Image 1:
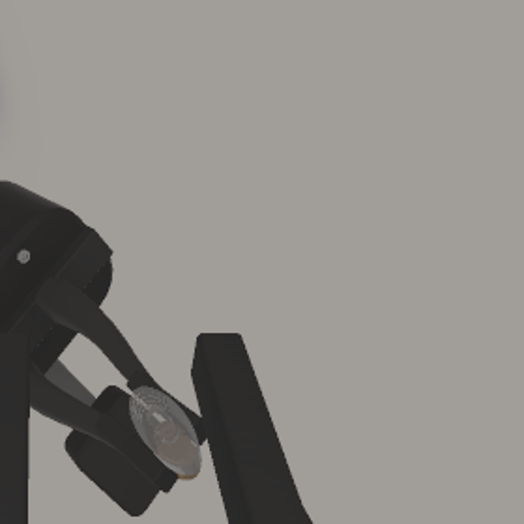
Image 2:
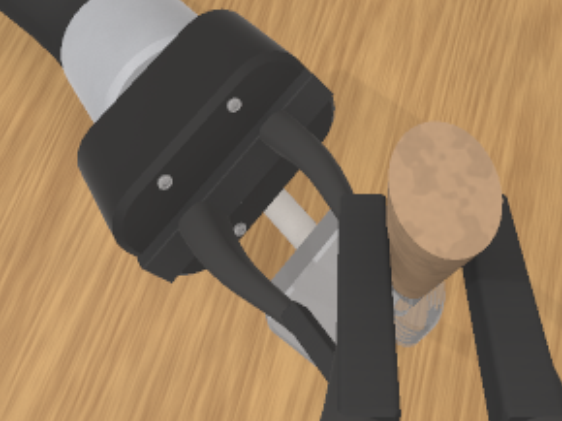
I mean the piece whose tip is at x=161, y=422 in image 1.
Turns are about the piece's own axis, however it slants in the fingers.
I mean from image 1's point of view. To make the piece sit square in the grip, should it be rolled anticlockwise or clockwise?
Anticlockwise
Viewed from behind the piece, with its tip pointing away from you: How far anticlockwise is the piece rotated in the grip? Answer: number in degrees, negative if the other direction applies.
11.0
